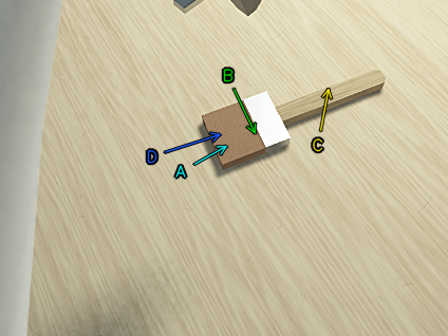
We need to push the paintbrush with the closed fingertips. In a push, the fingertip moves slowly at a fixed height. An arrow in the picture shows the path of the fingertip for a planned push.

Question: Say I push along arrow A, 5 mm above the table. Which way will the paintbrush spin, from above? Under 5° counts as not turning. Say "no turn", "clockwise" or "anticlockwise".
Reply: no turn
